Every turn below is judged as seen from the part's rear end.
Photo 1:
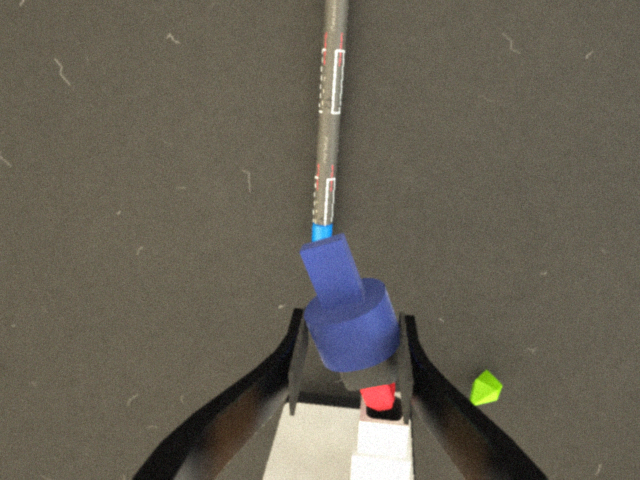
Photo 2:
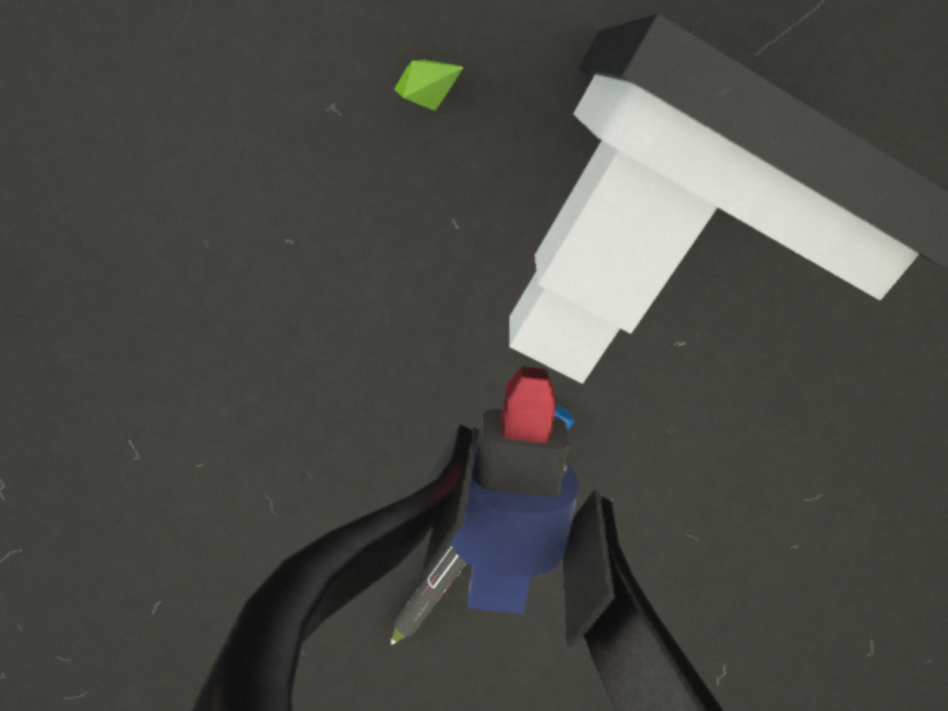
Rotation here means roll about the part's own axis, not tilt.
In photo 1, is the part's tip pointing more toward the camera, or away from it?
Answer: away
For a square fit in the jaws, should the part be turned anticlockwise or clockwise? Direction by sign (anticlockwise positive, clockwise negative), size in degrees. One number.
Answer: 5
